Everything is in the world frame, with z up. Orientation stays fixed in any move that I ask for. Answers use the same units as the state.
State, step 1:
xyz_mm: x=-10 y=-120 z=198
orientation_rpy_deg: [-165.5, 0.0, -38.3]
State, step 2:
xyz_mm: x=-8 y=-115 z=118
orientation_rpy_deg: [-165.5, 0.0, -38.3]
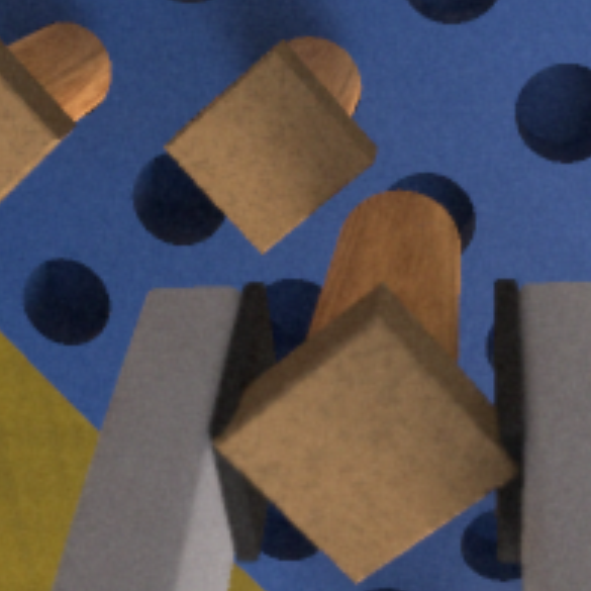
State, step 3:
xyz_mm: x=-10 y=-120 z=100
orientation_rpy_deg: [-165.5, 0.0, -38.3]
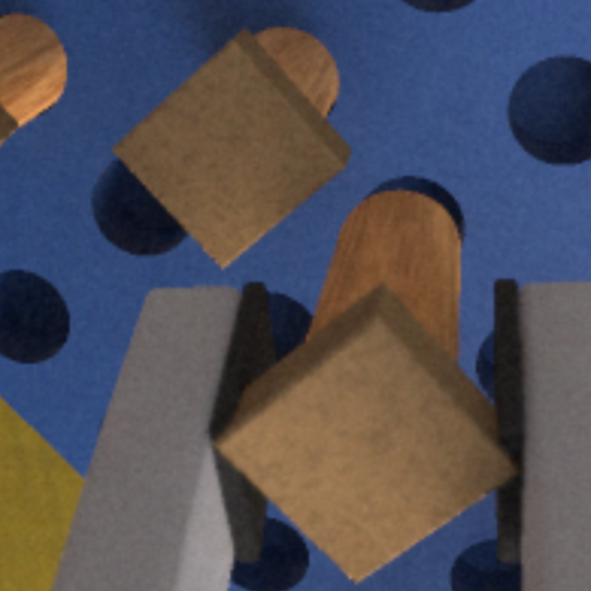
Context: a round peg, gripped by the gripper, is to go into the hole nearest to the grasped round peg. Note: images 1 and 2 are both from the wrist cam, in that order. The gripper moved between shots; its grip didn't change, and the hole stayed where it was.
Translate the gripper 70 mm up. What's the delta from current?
x=0 y=0 z=70
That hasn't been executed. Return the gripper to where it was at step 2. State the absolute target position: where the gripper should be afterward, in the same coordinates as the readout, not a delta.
x=-8 y=-115 z=118
